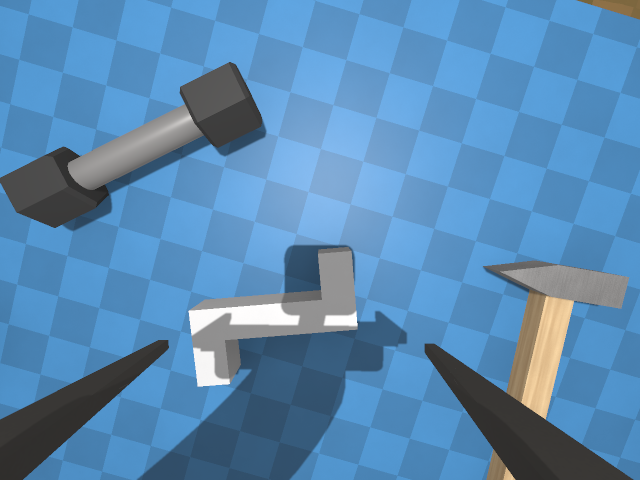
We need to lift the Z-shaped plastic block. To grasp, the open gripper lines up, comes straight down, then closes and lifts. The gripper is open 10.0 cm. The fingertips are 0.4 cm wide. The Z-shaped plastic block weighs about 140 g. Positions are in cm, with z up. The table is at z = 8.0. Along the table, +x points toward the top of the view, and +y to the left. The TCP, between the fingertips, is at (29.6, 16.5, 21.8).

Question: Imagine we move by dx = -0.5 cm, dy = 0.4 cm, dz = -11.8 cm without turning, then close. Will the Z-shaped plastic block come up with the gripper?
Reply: Yes.

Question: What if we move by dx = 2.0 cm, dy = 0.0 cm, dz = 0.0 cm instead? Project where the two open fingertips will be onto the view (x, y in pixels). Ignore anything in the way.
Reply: (166, 294) and (425, 297)

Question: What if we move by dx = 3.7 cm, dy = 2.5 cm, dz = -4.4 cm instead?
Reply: (161, 240) and (349, 242)

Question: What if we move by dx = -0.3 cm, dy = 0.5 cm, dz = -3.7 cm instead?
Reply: (197, 318) and (390, 320)

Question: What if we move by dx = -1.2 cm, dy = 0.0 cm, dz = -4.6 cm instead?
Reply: (212, 328) and (395, 331)

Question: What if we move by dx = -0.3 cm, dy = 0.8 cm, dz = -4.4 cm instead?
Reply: (196, 314) and (381, 317)

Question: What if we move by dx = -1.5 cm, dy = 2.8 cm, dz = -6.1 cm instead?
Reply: (176, 325) and (341, 327)

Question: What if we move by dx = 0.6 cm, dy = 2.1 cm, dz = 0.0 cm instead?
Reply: (115, 327) and (371, 331)
